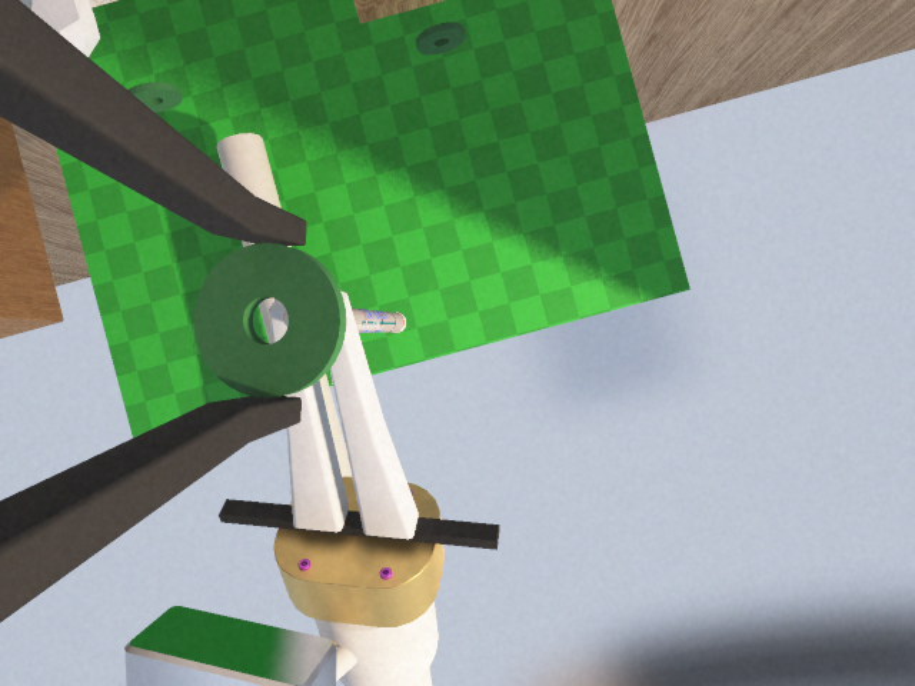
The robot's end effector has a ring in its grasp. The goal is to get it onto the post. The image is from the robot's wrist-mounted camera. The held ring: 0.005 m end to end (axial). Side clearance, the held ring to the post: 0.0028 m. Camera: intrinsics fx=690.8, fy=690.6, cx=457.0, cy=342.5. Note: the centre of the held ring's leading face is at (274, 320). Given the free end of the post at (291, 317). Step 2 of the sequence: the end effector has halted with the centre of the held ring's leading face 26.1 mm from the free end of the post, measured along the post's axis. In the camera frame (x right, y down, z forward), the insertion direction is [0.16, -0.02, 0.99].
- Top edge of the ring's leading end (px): (277, 245)
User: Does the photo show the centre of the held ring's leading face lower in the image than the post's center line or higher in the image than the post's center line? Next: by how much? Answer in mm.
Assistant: Lower, 1.1 mm
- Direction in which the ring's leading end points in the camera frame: [0.16, -0.01, 0.99]
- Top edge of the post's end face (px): (292, 310)
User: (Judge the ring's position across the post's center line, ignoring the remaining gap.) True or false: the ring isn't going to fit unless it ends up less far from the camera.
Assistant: False
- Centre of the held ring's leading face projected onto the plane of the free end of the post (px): (311, 322)
